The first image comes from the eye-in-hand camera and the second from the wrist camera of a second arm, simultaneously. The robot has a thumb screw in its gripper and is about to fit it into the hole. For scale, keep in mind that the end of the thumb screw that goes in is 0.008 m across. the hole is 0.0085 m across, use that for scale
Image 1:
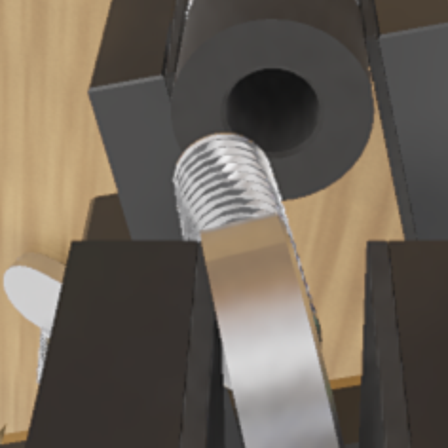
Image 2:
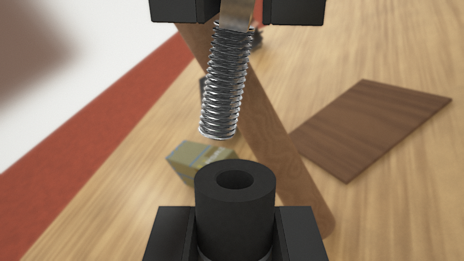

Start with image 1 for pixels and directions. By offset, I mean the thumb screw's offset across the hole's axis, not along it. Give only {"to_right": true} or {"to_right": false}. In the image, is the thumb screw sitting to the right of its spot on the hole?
{"to_right": false}
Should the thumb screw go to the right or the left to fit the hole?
It should go to the right.
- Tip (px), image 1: (221, 173)
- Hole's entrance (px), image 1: (272, 112)
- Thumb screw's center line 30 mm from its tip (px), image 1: (286, 430)
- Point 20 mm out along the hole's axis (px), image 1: (269, 238)
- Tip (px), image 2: (216, 132)
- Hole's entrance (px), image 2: (235, 177)
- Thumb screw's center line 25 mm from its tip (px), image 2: (237, 8)
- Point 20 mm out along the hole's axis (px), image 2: (235, 90)
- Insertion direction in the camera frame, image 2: [0.00, 0.92, 0.39]
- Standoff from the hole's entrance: 10.6 mm
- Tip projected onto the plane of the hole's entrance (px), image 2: (217, 175)
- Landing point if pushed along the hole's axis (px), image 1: (227, 112)
